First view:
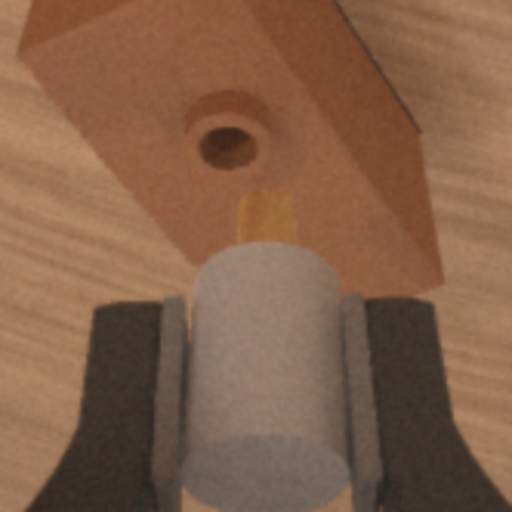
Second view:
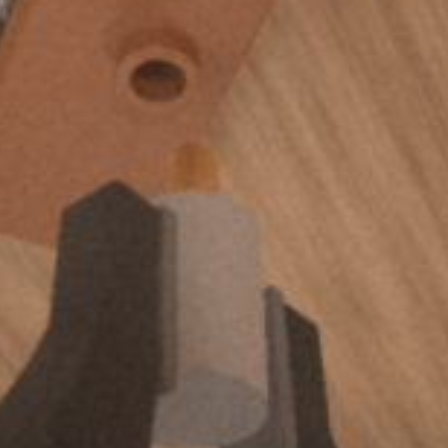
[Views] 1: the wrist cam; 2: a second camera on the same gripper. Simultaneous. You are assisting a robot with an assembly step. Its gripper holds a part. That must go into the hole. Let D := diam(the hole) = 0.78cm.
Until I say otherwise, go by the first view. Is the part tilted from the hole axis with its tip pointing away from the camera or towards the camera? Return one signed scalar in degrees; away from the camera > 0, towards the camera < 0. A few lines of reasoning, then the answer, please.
If it were straight, the part would be seen about 44° from end-on
It's seen about 45° from end-on
Its tail end leans 45 - 44 = 1° away from the camera, so its tip points towards the camera
Answer: -1
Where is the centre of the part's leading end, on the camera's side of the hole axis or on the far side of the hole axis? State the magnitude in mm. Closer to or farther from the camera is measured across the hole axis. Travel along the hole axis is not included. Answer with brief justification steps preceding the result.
The first view: tip at [266, 206], hole at [228, 149]
The second view: tip at [194, 160], hole at [158, 82]
Let g be the gap along the axis, d the offset away from the first view's camera, and s the offset to the right in the first view
s ≈ 4.9 mm
In the first view it looks 7.0 mm out along the axis: 0.66 g + 0.75 d - 0.02 s = 7.0
In the second view it looks 5.1 mm across the axis (right is positive): -0.74 d + 0.67 s = 5.1
Solving: g = 13.5 mm, d = -2.5 mm
Answer: Camera's side, 2.5 mm
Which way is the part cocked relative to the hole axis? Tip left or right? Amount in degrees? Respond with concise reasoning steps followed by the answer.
Tip at [266, 206]
30 mm back along its center line: [265, 402]
If it were straight, that would be at [268, 401]
The difference has a component of 2.7 px left
At about 9.86 px/mm, that's 2.7 / 9.86 = 0.3 mm
Its tail end leans asin(0.3 / 30) = 1° that way, so its tip points right
Answer: Right, 1 degree
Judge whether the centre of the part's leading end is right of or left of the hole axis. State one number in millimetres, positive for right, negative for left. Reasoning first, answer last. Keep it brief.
Tip at [266, 206], hole at [228, 149]
Gap along the axis ≈ 13.6 mm
Pushed straight in, it lands at [266, 135]
Its miss has a component of 37.6 px right
Scale that way ≈ 7.64 px/mm
Offset = 37.6 / 7.64 = 4.9 mm
Answer: 4.9
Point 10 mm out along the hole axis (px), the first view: [226, 200]
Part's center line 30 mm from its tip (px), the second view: [189, 340]
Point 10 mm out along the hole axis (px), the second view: [155, 129]
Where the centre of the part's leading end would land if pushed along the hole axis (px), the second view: [194, 94]
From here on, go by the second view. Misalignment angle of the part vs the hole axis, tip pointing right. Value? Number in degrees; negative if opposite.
1
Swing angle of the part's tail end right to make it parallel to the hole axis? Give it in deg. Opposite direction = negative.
1
